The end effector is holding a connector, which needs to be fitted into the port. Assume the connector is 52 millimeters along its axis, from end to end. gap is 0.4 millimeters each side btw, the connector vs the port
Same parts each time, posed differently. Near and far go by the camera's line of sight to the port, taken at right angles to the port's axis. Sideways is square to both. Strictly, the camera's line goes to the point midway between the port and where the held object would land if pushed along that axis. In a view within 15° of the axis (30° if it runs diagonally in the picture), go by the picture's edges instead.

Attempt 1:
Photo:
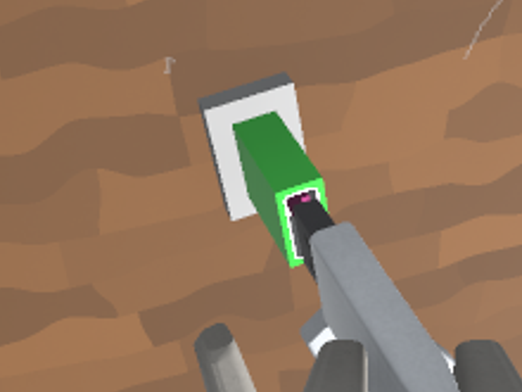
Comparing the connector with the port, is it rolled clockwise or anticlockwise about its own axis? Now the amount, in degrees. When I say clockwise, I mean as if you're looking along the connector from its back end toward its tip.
0°
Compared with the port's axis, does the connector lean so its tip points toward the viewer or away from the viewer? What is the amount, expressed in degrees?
0°
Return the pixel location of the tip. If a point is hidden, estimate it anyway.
(309, 230)
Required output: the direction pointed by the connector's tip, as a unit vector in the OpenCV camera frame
[-0.39, -0.65, 0.66]
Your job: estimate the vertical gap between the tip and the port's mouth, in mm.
1.9

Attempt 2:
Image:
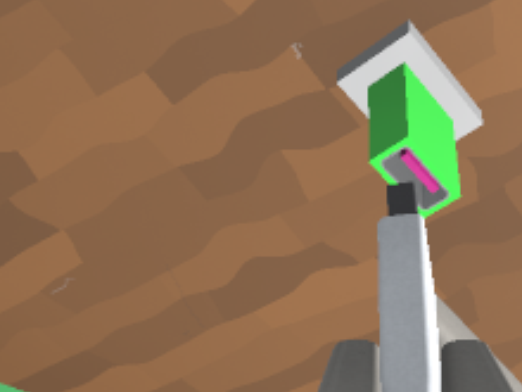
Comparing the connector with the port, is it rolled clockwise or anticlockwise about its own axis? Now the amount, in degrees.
29° clockwise
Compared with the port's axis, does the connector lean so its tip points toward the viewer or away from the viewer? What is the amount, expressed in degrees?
0°
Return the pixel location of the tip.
(404, 211)
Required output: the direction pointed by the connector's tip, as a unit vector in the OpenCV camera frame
[0.00, -0.74, 0.67]
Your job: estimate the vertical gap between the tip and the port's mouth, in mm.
8.8

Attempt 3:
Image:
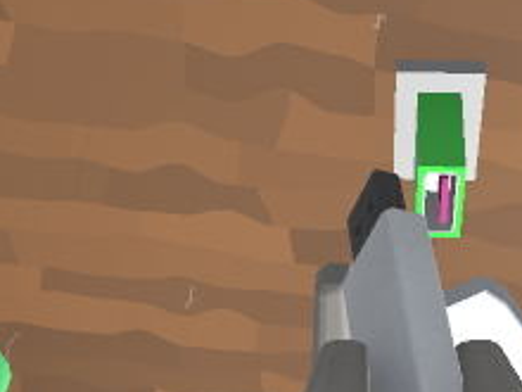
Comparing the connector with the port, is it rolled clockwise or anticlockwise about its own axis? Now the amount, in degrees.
22° clockwise
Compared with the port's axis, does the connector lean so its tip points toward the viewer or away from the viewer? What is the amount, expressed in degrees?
6° toward
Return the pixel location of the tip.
(372, 197)
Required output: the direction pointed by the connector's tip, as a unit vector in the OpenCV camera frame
[-0.12, -0.80, 0.59]
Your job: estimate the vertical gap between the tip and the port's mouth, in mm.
11.5

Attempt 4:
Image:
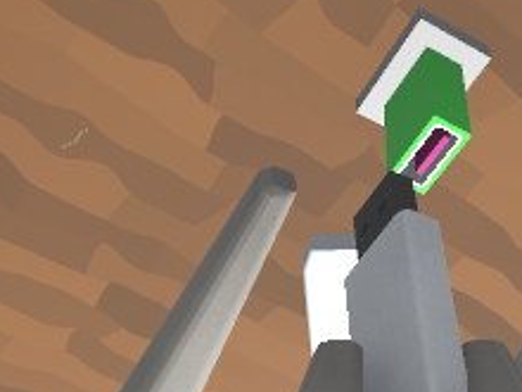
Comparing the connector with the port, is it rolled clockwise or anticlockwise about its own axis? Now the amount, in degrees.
1° anticlockwise
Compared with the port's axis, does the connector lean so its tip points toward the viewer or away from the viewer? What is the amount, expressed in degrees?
5° toward
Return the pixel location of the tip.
(382, 198)
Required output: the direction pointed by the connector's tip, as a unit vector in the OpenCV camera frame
[-0.09, -0.80, 0.60]
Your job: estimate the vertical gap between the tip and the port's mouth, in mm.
22.8

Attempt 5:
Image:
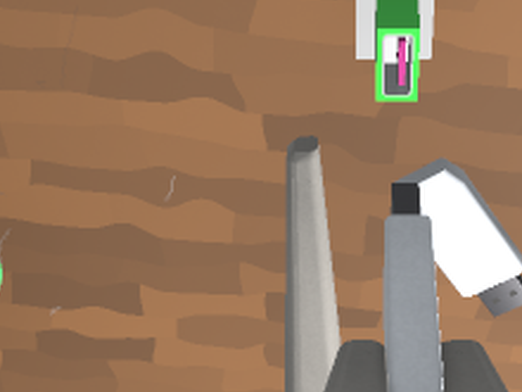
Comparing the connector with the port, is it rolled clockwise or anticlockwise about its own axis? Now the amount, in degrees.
0°
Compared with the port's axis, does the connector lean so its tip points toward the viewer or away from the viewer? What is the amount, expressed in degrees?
0°
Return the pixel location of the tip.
(404, 211)
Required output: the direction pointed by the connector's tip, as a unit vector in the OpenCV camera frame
[0.00, -0.74, 0.67]
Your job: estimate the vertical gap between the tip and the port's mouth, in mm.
45.1

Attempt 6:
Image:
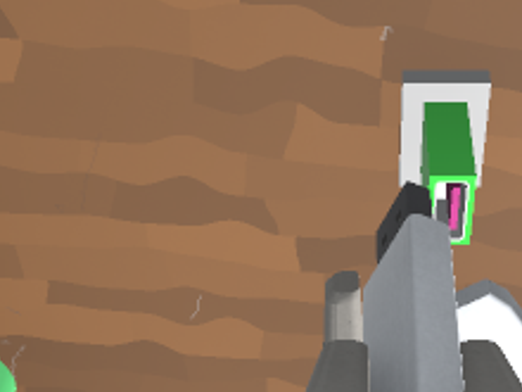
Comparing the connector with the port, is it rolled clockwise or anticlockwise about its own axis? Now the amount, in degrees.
24° clockwise
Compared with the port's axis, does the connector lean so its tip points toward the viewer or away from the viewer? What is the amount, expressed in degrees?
0°
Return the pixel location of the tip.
(402, 210)
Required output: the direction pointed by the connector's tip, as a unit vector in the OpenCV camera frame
[0.00, -0.75, 0.67]
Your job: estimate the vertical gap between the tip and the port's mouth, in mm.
11.7

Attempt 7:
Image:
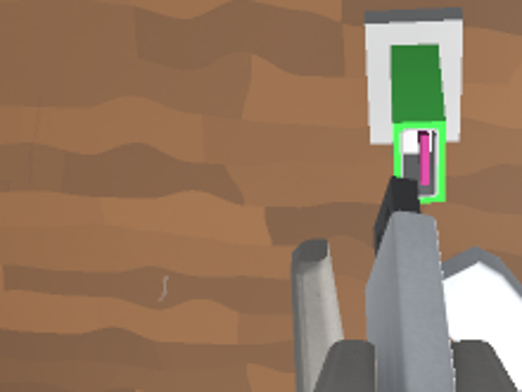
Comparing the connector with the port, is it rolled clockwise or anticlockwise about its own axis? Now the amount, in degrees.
16° clockwise
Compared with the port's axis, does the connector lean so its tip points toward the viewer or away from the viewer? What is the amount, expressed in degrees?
3° toward
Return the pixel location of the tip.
(394, 205)
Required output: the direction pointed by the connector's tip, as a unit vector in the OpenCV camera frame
[-0.03, -0.77, 0.64]
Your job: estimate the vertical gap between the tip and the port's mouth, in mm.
2.0

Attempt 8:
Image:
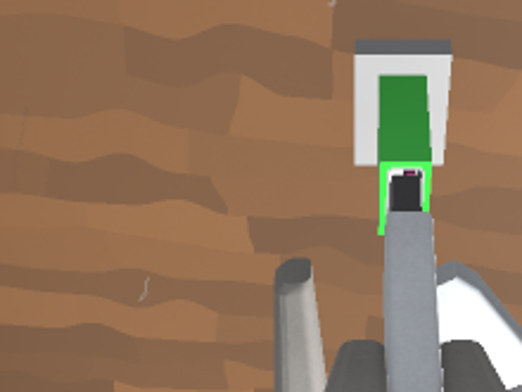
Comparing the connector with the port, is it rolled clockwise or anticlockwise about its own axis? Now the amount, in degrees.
0°
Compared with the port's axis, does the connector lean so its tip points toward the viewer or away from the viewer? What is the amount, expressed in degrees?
0°
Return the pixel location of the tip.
(404, 202)
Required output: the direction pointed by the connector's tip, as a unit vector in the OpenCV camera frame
[0.00, -0.78, 0.62]
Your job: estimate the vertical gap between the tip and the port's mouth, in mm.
0.6
